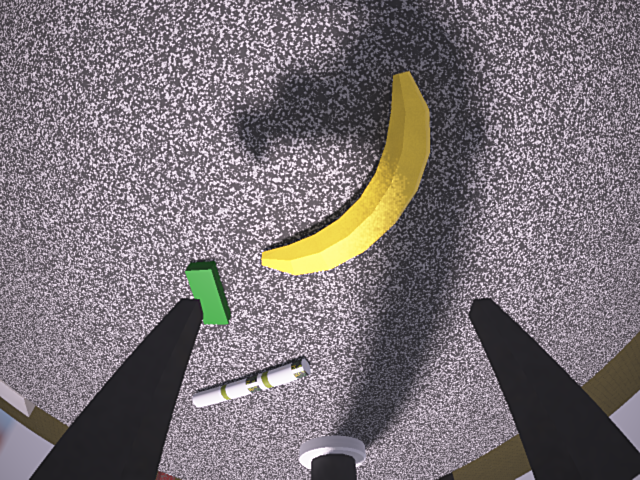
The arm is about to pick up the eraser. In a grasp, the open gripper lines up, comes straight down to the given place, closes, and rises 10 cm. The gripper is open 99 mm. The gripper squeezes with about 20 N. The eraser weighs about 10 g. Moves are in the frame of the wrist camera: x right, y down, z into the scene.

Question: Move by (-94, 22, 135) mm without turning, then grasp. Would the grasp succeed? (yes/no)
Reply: yes

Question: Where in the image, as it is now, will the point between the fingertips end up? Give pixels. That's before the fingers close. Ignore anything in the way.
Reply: (211, 298)

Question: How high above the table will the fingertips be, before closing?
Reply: 2 mm
